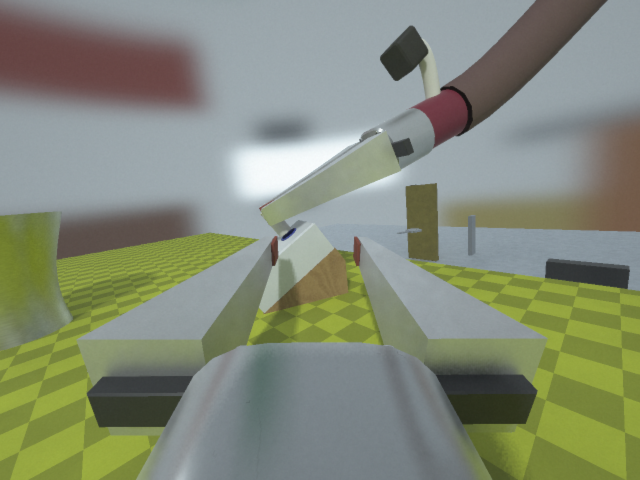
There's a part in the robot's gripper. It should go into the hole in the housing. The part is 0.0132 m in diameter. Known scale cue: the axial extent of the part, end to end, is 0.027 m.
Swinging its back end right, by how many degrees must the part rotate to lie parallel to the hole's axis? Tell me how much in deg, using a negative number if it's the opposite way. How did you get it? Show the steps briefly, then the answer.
Tip at (285, 232)
10 mm back along its center line: (278, 224)
If it were straight, that would be at (278, 224)
The difference has a component of 0.0 px left
At about 1.1 px/mm, that's 0.0 / 1.1 = 0.0 mm
Its back end leans asin(0.0 / 10) = 0° that way
So: 0
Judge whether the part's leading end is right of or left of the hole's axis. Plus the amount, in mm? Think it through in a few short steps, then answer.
Tip at (285, 232), hole at (288, 233)
Gap along the axis ≈ 1.9 mm
Pushed straight in, it lands at (286, 233)
Its miss has a component of 1.3 px left
Scale that way ≈ 1.09 px/mm
Offset = 1.3 / 1.09 = 1.2 mm
So: left, 1.2 mm
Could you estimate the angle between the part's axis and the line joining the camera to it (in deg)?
79°
